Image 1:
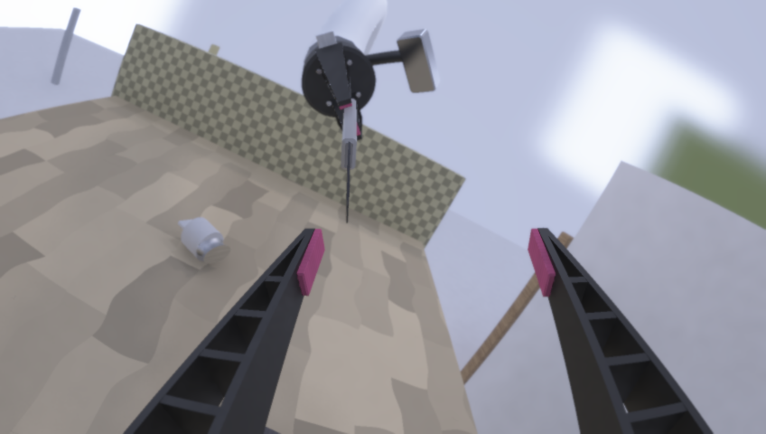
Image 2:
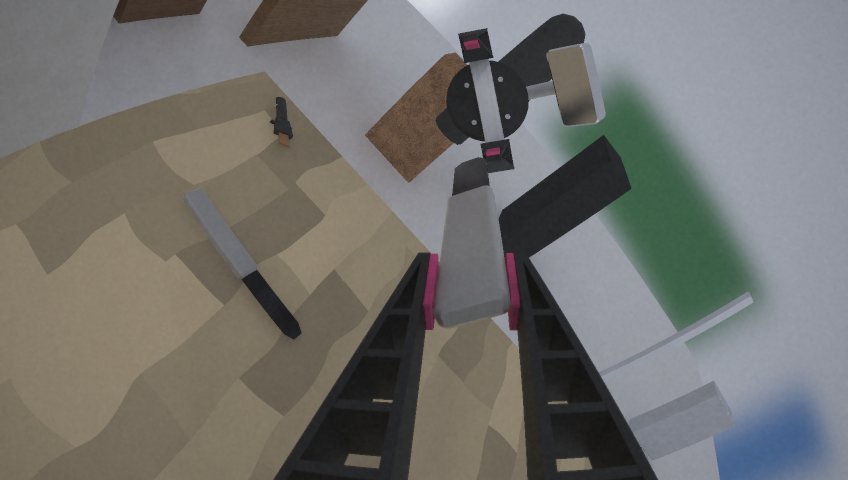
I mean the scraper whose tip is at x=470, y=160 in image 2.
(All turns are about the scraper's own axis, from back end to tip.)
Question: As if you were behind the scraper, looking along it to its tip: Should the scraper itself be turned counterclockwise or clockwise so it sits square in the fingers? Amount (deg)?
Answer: clockwise, 18.4°
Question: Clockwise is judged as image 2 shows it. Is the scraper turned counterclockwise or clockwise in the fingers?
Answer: counterclockwise
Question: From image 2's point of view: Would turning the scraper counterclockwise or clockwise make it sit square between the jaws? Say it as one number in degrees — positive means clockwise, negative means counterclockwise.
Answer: +18.4
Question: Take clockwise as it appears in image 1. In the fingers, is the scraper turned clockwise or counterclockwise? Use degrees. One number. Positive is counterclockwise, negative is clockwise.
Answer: -18.4
